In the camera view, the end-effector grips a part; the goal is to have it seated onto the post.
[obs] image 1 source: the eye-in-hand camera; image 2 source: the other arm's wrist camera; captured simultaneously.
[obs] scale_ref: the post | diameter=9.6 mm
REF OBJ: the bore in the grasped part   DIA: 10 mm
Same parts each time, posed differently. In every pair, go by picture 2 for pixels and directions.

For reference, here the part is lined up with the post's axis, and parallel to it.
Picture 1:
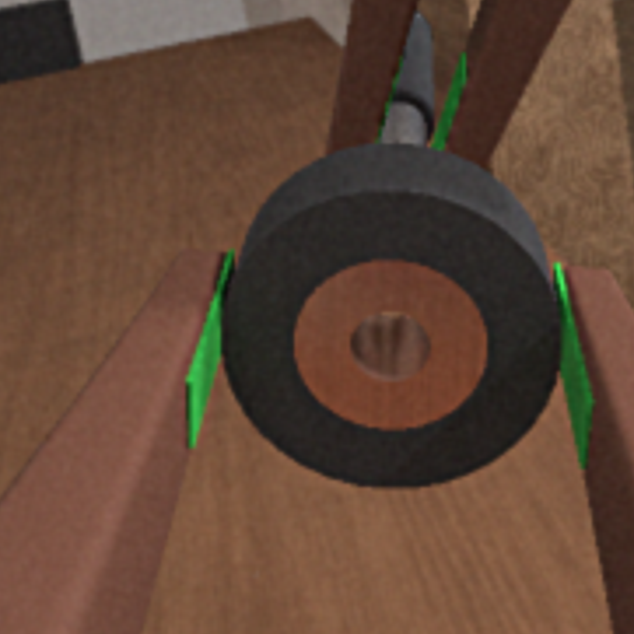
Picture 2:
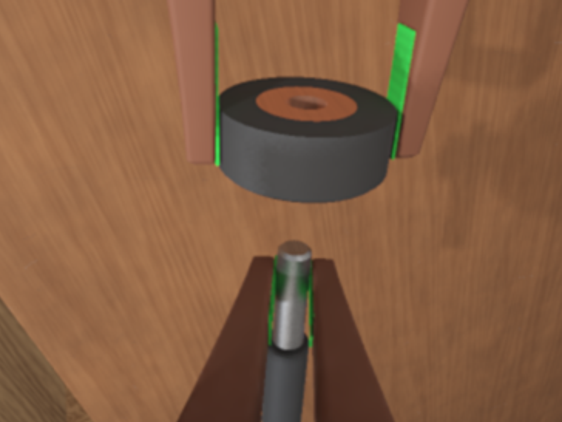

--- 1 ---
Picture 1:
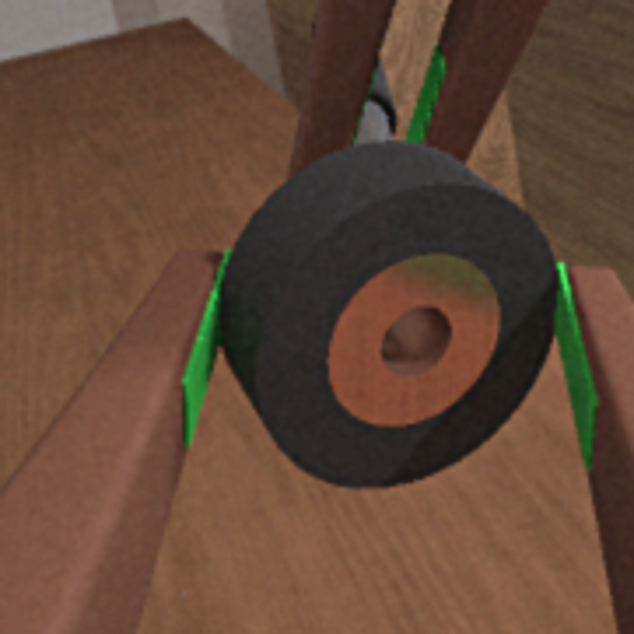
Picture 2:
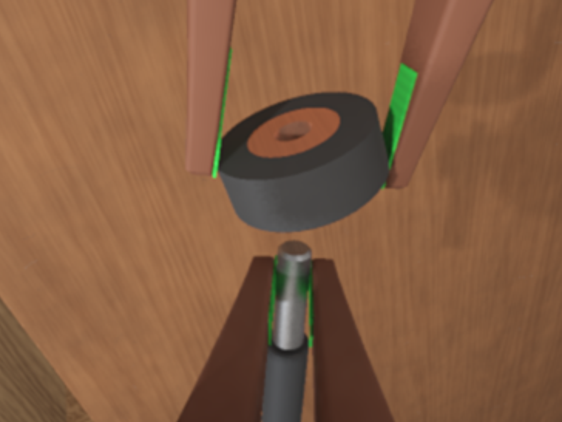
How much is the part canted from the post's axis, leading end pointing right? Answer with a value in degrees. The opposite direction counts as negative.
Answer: 19
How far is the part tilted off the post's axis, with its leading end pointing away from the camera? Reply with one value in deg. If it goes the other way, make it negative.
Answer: 6
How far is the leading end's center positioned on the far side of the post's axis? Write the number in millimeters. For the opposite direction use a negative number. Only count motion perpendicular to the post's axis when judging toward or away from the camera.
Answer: 3.9

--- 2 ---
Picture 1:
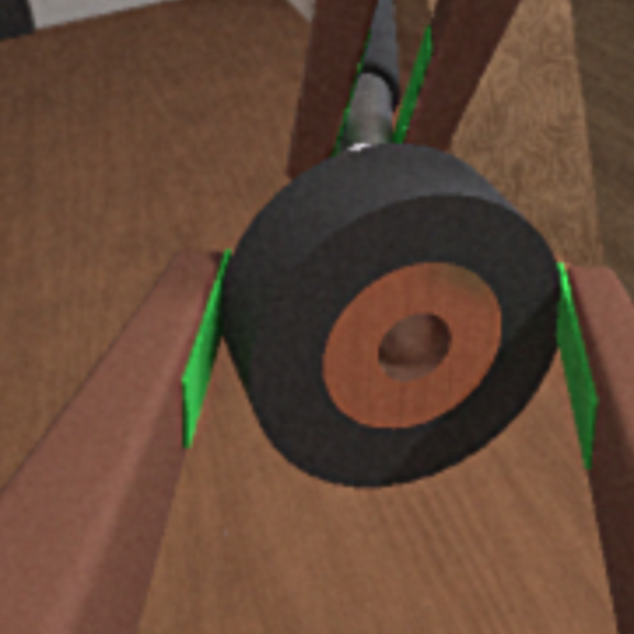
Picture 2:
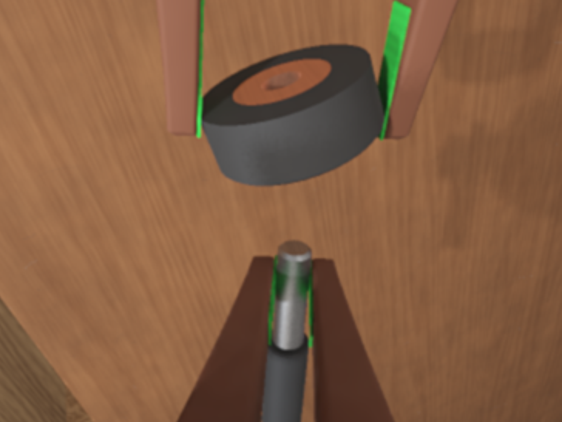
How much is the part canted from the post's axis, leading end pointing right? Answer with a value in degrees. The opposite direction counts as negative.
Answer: 20
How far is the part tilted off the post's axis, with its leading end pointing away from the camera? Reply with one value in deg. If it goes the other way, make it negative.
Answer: 4
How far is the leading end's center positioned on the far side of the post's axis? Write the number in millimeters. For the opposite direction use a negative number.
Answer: 0.9

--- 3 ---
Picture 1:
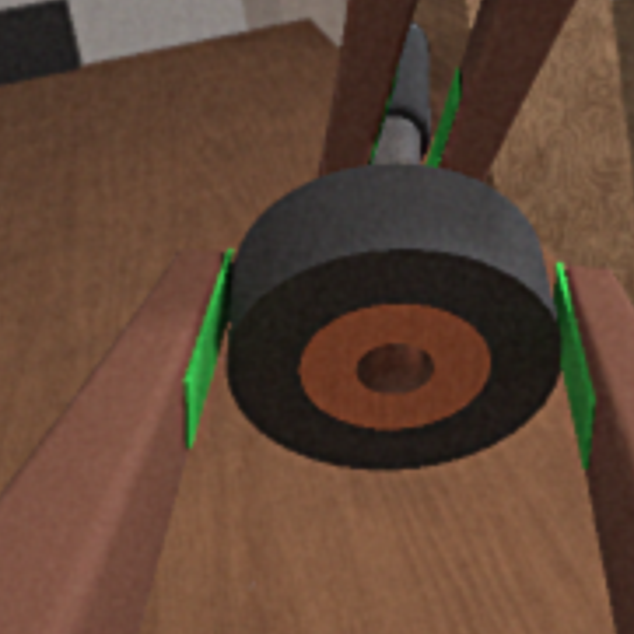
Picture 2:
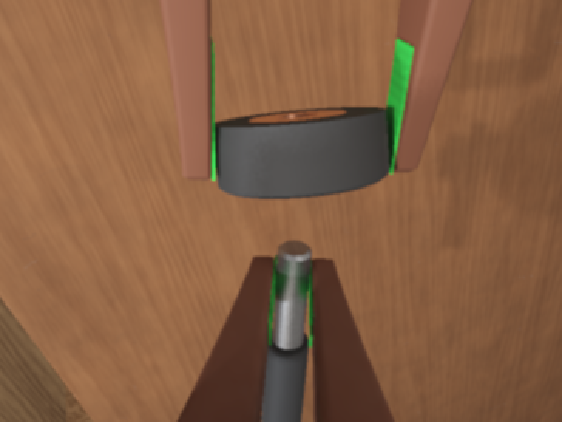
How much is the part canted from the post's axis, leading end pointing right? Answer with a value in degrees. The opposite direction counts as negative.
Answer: 9
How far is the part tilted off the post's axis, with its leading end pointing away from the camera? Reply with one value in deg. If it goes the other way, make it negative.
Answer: -16
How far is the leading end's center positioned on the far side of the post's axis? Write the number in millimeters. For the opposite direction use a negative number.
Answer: -2.4

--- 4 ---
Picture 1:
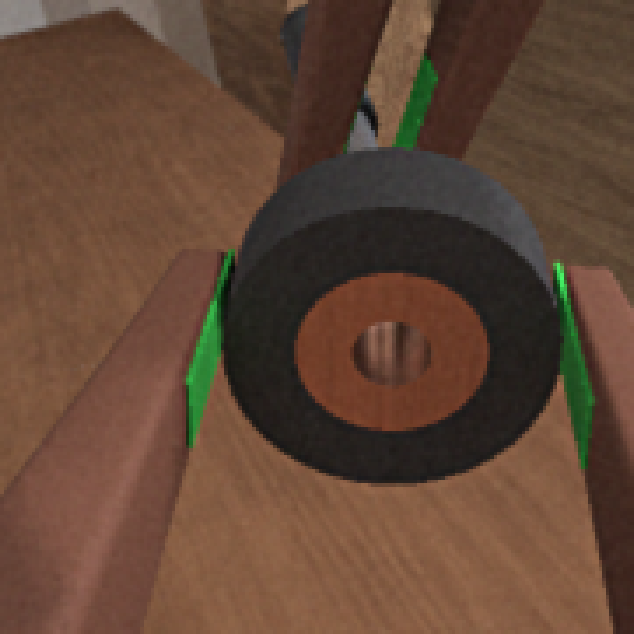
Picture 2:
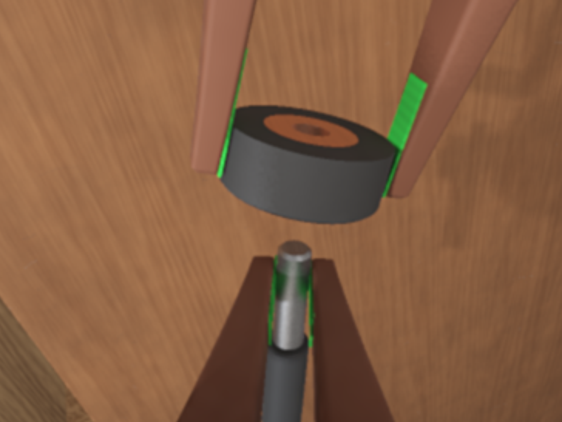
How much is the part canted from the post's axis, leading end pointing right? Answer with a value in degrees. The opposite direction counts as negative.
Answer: -7
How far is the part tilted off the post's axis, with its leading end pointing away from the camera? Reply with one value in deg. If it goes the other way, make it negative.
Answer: -7
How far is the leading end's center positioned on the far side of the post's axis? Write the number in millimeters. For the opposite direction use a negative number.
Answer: 1.3

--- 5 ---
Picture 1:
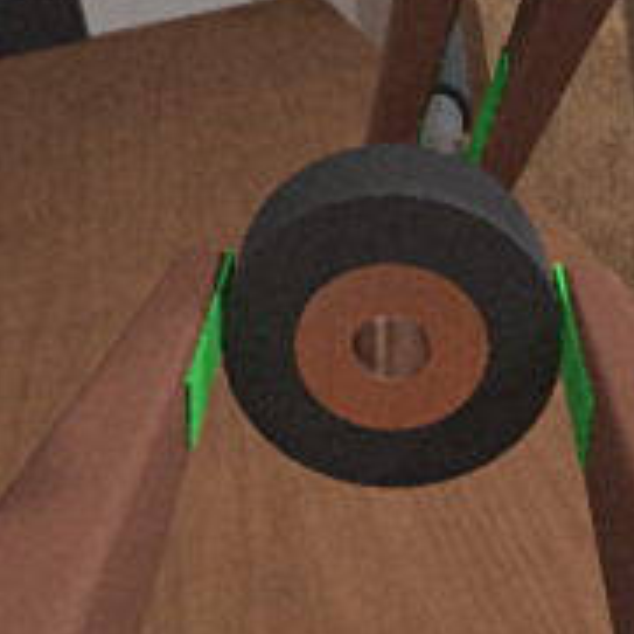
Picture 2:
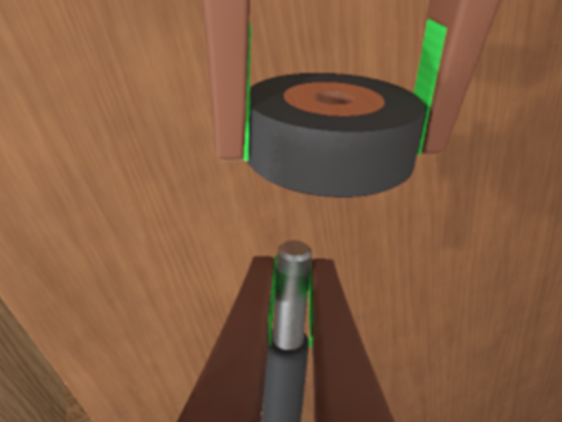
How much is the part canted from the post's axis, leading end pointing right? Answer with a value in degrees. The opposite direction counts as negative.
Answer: 1
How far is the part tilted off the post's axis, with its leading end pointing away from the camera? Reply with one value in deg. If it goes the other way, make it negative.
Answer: 0
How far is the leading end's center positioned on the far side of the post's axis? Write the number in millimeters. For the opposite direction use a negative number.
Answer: 1.8
